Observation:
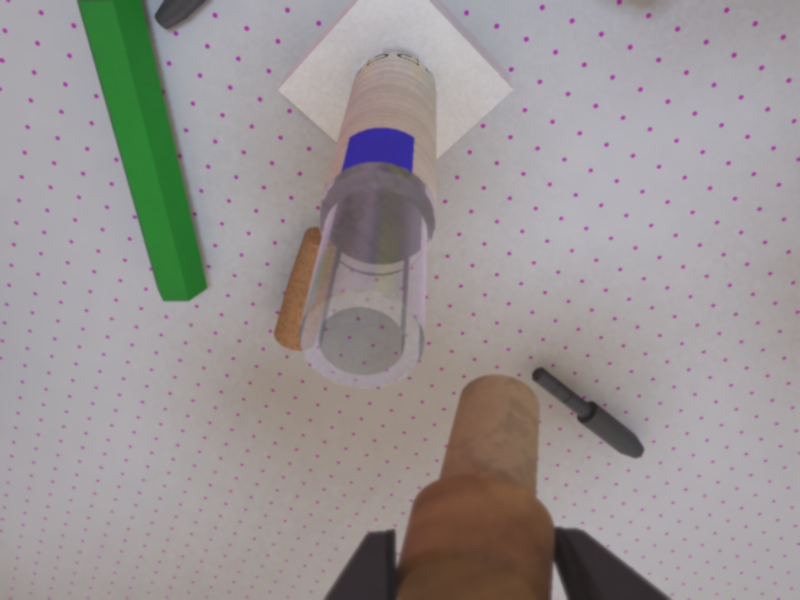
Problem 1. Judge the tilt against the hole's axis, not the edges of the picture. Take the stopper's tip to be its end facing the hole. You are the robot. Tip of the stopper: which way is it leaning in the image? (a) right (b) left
a

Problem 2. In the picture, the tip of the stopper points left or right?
right

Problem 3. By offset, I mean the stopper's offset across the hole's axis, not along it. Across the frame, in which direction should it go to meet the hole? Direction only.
left

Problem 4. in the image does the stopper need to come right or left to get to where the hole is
left

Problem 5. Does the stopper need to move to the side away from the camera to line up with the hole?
No

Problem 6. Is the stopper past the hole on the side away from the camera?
Yes
